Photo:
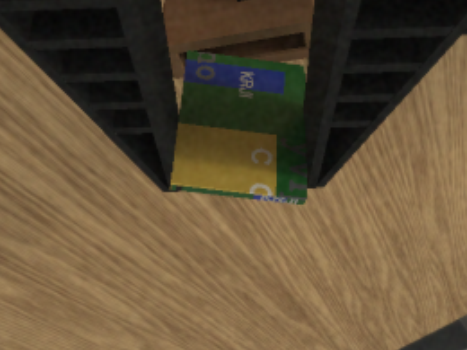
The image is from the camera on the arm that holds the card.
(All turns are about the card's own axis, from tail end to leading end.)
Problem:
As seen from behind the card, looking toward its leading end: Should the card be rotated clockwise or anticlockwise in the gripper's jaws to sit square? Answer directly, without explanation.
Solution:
Anticlockwise
